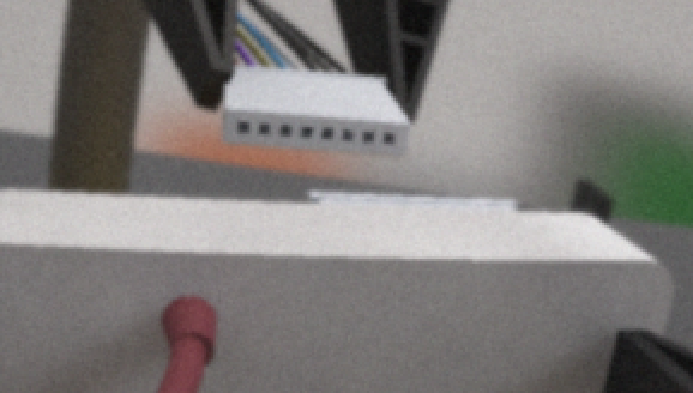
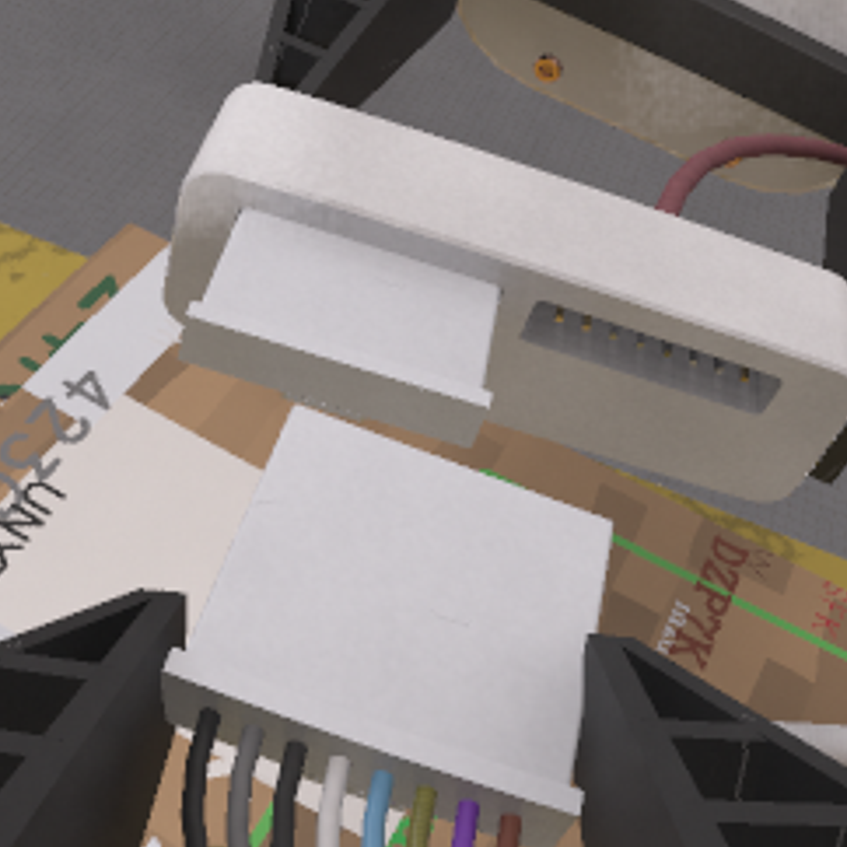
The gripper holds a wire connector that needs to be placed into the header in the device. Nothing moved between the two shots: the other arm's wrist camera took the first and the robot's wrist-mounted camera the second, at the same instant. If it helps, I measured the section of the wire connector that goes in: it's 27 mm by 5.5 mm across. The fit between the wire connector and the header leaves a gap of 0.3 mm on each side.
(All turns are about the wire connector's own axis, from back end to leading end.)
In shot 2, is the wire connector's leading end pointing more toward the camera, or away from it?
away
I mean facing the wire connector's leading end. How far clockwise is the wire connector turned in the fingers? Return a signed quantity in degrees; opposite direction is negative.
-11
